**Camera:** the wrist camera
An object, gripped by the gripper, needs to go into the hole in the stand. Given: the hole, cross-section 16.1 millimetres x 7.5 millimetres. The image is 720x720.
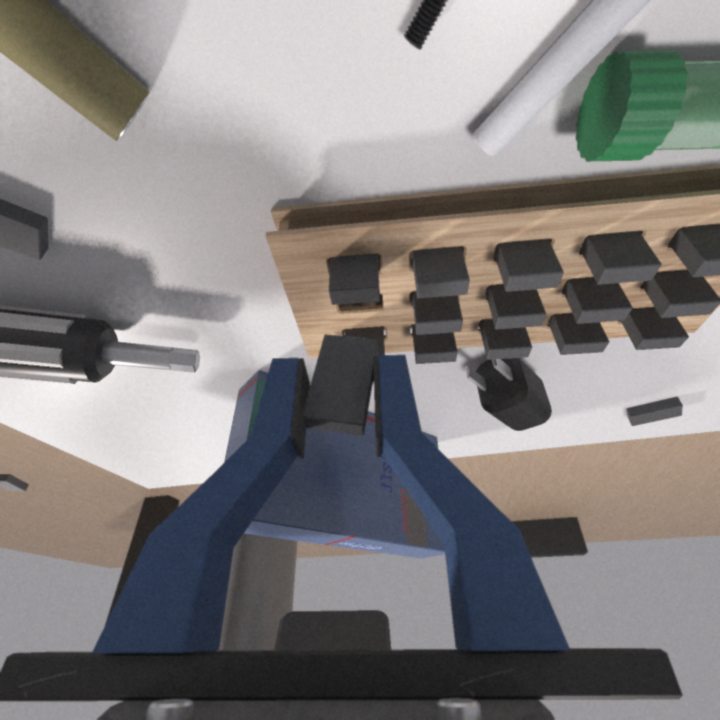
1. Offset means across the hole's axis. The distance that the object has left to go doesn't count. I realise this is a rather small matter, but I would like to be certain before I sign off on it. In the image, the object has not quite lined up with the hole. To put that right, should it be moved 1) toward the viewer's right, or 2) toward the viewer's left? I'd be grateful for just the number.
1
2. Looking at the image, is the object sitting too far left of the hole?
Yes
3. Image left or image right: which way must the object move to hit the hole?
Image right
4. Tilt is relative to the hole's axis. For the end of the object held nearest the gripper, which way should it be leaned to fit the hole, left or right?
right
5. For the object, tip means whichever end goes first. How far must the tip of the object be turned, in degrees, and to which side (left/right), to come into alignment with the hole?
9.7 degrees, left
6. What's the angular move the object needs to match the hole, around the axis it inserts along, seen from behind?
3.6 degrees counterclockwise
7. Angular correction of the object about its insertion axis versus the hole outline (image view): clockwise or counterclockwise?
counterclockwise
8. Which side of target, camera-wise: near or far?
Near.
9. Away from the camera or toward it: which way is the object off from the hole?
toward
